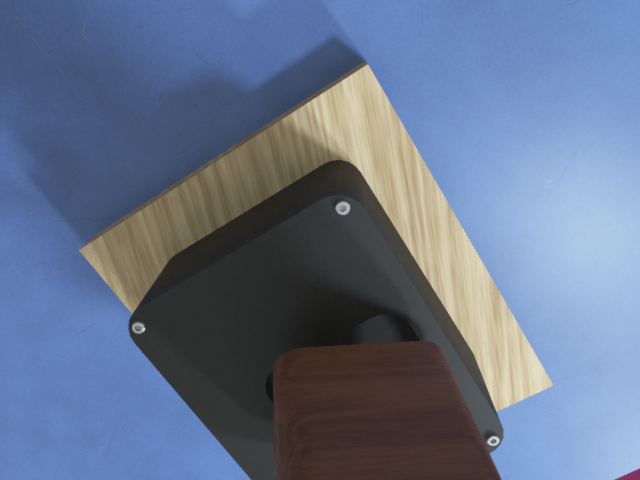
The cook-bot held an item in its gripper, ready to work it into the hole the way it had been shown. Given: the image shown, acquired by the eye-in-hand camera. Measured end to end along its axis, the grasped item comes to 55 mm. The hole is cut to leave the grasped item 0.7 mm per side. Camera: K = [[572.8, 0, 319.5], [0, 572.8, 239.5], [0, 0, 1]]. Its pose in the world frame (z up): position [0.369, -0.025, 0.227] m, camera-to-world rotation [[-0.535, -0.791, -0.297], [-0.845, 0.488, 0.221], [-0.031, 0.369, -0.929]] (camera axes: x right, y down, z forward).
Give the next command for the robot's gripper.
Swing the item's rear end 8° left and 9° toward the camera, pivoting on its leading end. Twist it 34° counterclockwise, as seen from its rear end. Move the item 0.0034 m right and 0.0052 m away from the camera. Then slide it straight in.
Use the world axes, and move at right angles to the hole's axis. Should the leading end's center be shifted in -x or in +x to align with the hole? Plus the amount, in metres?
0.0062 m -x
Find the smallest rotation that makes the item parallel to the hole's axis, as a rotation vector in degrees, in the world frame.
[-3, 12, 0]
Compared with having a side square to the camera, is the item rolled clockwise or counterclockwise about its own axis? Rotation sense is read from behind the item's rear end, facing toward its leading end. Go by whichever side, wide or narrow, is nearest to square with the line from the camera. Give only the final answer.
Clockwise
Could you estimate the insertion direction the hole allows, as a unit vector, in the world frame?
[0.00, 0.00, -1.00]
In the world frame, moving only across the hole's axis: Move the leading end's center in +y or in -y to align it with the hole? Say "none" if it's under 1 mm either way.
none
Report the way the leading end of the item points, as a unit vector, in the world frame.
[0.20, 0.05, -0.98]
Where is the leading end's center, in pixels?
(356,407)
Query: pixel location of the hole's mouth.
(366,402)
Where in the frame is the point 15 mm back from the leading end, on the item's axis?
(364,444)
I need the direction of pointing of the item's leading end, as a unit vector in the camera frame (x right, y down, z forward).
[-0.12, -0.50, 0.86]
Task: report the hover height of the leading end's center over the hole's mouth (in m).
0.0092
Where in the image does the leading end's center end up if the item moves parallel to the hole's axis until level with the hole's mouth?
(355,390)
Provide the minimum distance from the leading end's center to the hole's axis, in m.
0.0062
